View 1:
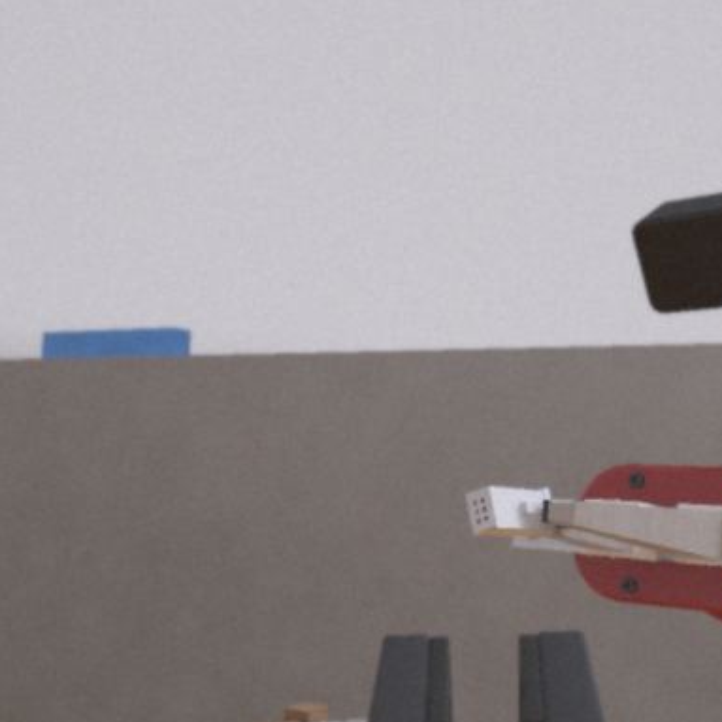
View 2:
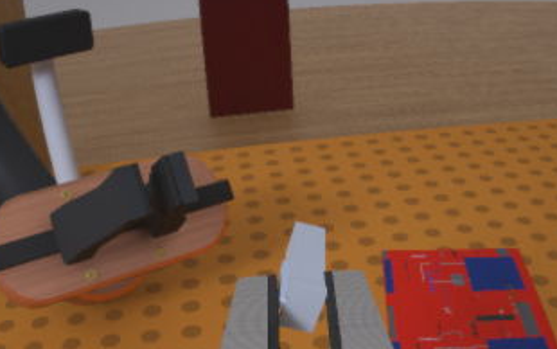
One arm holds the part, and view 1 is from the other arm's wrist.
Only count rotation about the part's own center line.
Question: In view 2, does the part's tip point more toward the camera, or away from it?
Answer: Away
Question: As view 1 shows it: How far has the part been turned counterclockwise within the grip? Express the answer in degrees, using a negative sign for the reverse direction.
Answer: 18
